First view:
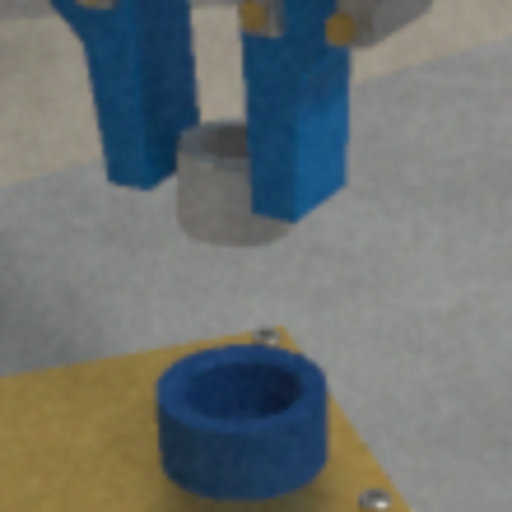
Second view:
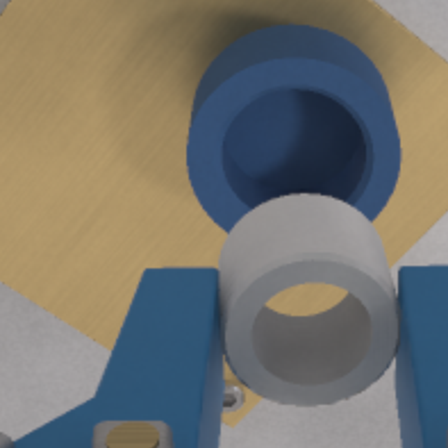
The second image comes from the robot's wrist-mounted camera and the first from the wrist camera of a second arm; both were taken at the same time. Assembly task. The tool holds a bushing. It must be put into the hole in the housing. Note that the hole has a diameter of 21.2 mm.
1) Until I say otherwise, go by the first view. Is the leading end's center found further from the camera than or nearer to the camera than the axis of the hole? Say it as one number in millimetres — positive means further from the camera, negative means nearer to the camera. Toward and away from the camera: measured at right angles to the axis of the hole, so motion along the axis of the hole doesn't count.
0.5
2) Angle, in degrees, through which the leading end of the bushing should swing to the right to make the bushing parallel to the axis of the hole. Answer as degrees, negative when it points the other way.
2.2
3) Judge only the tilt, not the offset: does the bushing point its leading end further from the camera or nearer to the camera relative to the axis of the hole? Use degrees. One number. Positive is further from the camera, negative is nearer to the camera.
1.4
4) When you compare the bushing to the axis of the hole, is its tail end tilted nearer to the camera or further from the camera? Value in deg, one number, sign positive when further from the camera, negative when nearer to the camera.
-1.4
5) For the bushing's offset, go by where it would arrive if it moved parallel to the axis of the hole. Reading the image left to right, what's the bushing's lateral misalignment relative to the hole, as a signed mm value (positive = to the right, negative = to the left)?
+0.7 mm
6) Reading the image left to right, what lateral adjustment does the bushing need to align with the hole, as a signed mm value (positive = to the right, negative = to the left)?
-0.7 mm
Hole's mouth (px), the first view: (241, 386)
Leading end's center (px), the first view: (237, 219)
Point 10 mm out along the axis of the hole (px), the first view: (238, 338)
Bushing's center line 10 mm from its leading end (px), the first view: (236, 166)
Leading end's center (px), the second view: (302, 269)
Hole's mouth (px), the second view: (294, 159)
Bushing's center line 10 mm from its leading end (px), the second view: (308, 313)
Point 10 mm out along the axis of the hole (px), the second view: (295, 190)
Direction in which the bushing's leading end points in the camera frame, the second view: [-0.09, -0.47, 0.88]
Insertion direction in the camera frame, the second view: [-0.04, -0.47, 0.88]
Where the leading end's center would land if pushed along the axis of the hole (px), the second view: (295, 154)
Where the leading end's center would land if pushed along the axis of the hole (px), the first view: (244, 384)
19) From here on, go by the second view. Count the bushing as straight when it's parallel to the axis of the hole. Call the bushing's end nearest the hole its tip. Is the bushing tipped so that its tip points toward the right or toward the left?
Its tip points toward the left.
